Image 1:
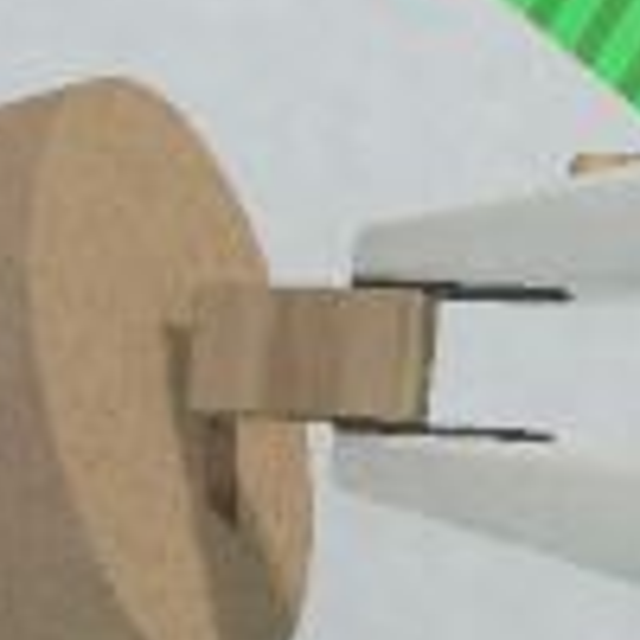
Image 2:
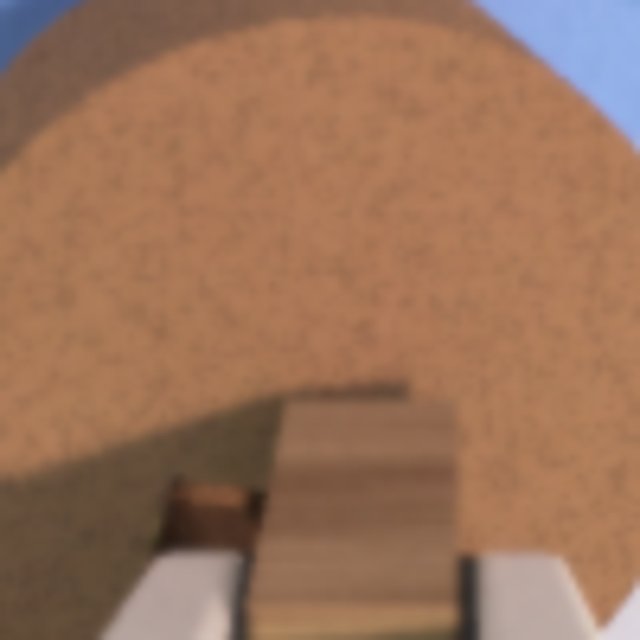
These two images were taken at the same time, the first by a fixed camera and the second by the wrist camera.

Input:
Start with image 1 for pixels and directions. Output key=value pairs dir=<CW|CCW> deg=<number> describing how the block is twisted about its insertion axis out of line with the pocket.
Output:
dir=CCW deg=18
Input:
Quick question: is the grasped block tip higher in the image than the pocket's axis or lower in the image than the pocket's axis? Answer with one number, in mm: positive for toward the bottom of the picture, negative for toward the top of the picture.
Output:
-13.8
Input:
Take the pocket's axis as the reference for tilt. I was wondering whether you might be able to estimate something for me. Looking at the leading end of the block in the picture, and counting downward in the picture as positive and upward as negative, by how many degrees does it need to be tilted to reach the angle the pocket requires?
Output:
+15°
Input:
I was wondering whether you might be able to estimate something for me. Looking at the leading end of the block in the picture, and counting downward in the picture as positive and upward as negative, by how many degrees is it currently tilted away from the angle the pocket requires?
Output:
-15°
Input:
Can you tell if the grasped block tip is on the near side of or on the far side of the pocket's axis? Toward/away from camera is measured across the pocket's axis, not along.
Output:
near side
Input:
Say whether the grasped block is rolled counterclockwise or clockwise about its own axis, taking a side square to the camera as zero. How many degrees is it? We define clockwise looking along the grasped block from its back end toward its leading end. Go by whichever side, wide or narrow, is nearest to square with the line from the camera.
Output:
8° clockwise
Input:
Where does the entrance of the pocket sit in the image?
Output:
[224, 456]
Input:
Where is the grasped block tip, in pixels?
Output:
[202, 349]
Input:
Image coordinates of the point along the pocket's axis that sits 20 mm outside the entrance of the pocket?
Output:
[371, 424]
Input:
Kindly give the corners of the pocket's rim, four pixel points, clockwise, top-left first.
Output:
[209, 384], [240, 415], [239, 529], [208, 499]
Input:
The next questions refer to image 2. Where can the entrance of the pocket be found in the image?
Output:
[246, 540]
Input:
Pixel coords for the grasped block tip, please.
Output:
[372, 437]
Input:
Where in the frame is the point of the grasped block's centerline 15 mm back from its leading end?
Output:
[363, 540]
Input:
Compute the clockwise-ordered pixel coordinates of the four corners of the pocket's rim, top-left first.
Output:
[174, 483], [341, 507], [315, 594], [148, 574]
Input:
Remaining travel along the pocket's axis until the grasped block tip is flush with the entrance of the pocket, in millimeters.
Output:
3.4 mm
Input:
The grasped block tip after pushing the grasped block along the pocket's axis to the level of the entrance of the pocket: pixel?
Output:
[364, 419]
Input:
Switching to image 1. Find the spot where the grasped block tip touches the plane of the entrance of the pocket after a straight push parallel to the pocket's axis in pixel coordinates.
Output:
[177, 355]
